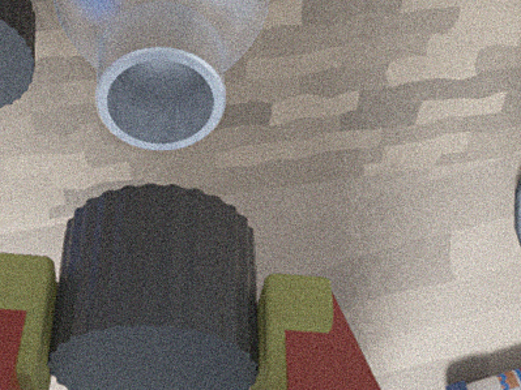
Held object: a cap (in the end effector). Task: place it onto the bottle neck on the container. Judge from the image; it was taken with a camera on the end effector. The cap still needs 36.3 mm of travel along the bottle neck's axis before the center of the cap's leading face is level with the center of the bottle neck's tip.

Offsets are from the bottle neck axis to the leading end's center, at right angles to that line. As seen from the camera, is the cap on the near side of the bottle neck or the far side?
near
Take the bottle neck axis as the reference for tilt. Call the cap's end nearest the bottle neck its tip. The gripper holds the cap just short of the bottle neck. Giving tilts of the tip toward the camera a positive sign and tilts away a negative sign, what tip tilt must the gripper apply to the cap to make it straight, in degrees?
-4°
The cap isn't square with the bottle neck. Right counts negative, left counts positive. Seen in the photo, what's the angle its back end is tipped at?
2°
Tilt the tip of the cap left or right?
Left
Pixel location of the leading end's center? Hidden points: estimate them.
[159, 243]
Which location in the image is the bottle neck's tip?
[160, 104]
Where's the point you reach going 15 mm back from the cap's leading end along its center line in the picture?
[155, 324]
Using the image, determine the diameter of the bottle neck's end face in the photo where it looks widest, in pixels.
125
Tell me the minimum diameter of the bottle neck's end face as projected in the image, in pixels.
98
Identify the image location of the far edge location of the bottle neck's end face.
[159, 150]
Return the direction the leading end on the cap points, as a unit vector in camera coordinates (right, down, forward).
[0.03, -0.87, 0.49]
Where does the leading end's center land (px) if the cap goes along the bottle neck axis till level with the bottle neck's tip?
[161, 95]
